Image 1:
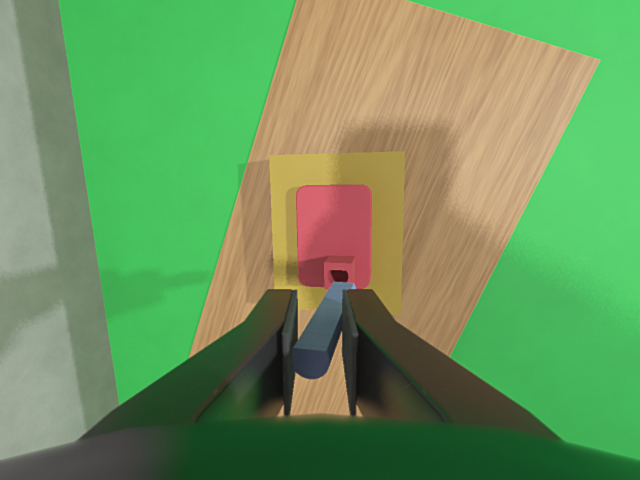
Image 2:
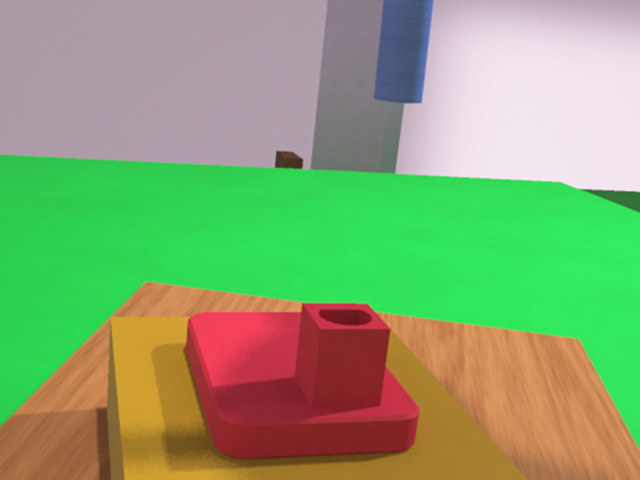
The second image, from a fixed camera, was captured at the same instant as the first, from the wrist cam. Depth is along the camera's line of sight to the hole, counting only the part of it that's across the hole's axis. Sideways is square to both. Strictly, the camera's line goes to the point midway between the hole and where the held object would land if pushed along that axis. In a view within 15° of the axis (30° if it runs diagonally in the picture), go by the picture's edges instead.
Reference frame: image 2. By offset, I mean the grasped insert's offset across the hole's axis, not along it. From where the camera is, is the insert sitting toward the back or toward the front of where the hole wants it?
back
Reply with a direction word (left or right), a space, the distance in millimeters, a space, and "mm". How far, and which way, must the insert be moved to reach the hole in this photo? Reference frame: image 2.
left 6 mm
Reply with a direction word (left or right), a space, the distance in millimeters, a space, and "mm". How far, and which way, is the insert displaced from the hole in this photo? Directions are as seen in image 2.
right 6 mm
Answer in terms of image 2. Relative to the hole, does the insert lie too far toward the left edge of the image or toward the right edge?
It lies too far toward the right edge.
